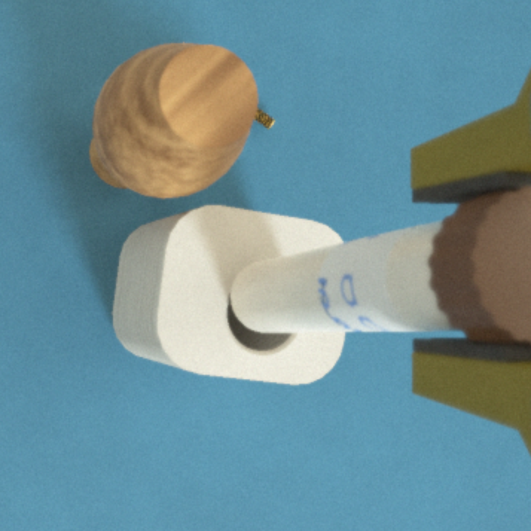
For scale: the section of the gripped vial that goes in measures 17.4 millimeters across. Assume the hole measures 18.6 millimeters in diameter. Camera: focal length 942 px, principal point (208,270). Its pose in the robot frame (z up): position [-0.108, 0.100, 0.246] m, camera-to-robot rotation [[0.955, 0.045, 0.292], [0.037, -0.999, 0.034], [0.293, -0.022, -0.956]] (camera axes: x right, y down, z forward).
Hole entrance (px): (264,313)
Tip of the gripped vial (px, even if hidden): (263,296)
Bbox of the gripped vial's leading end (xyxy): [232, 265, 292, 328]
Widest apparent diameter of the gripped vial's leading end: 64 px
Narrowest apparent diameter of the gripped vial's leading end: 59 px
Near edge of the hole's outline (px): (228,312)
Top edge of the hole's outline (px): (265,275)
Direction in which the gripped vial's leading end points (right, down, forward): [-0.28, 0.07, 0.96]
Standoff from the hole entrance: 1 mm
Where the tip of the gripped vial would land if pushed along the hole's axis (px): (262,296)
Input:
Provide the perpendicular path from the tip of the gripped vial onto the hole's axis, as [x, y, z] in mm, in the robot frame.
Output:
[0.6, -4.1, 0.0]
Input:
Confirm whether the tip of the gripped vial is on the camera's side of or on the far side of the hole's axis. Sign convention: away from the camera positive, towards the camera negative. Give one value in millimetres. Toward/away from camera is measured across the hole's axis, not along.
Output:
-1
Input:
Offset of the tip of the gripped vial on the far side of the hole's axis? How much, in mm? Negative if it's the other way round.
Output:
-1
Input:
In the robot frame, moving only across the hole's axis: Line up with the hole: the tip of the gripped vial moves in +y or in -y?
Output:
-y
